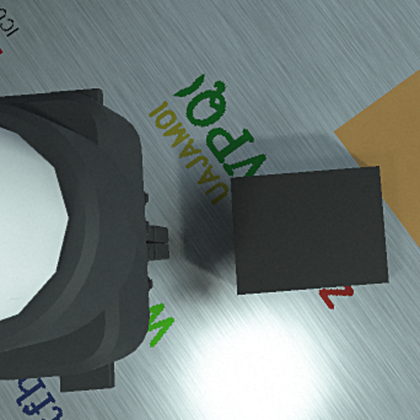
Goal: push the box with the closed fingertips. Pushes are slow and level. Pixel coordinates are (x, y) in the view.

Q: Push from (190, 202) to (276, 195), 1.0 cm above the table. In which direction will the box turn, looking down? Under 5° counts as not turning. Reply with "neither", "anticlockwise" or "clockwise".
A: clockwise
